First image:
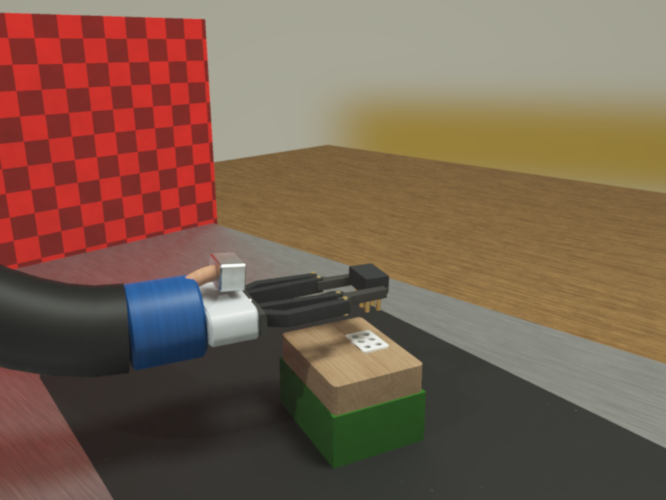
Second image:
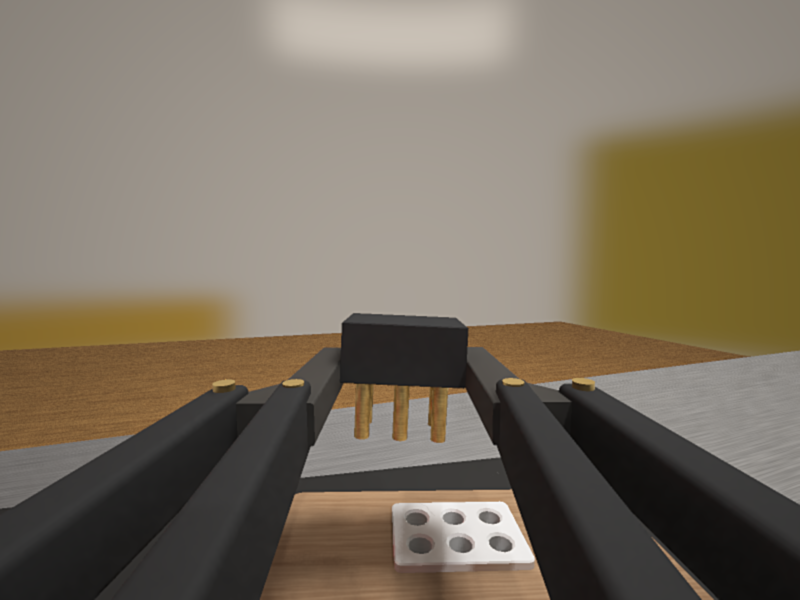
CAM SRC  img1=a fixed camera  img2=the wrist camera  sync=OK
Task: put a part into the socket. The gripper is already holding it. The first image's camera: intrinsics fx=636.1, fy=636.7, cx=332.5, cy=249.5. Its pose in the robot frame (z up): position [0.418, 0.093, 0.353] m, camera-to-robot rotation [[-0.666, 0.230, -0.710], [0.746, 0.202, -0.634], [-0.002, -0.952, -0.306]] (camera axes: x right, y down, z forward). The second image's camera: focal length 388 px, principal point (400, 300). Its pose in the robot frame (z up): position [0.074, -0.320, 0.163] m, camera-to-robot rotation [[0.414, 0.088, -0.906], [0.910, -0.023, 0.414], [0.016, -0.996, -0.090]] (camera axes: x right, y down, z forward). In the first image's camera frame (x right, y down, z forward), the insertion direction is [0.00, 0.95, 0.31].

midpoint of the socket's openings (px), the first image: (366, 340)
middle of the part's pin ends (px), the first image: (367, 305)
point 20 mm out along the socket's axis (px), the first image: (366, 321)
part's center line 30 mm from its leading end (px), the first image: (368, 277)
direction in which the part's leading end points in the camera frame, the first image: [-0.03, 0.95, 0.32]
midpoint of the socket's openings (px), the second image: (456, 528)
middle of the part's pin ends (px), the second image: (399, 430)
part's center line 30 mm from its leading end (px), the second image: (403, 340)
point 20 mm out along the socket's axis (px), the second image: (458, 467)
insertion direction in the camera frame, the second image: [-0.02, 1.00, 0.09]
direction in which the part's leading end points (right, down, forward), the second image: [-0.04, 1.00, 0.07]
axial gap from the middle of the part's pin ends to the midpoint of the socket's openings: 27.4 mm
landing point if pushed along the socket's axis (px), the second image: (398, 508)
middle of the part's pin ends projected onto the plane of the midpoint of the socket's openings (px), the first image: (366, 331)
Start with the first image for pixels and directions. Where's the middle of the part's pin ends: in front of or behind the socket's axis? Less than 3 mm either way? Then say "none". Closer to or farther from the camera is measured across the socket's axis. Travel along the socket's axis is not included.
behind
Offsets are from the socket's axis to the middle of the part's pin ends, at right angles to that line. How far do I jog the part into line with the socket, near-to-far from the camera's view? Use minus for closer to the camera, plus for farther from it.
-20.6 mm
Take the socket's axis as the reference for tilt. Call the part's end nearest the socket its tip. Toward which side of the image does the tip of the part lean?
Left
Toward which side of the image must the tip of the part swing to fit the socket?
Right
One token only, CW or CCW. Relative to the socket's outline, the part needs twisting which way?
CCW
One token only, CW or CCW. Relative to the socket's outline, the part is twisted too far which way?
CW
